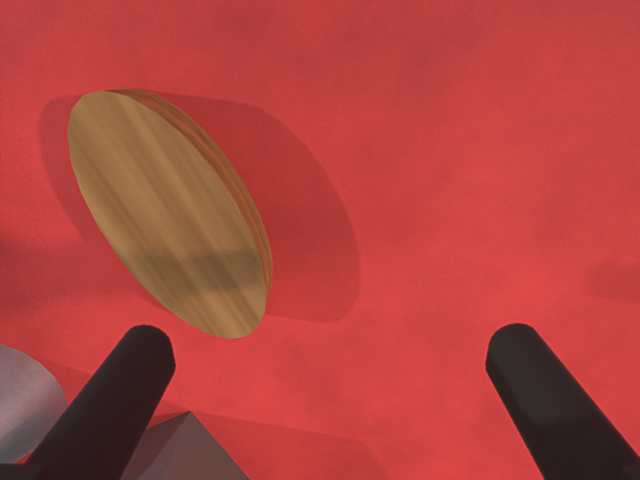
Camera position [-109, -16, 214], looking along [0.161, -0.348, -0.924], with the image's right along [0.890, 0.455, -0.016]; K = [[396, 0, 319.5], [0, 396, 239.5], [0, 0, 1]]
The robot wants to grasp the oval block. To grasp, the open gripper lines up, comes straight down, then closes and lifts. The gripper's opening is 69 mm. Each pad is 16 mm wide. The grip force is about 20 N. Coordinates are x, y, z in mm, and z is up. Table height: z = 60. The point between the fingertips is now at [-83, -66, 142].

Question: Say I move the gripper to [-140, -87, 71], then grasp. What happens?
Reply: It's held firmly, and lifts cleanly.

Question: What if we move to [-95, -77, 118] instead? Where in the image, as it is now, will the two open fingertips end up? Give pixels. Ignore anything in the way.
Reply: [149, 310] and [393, 309]

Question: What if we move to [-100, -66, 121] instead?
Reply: [140, 276] and [401, 274]
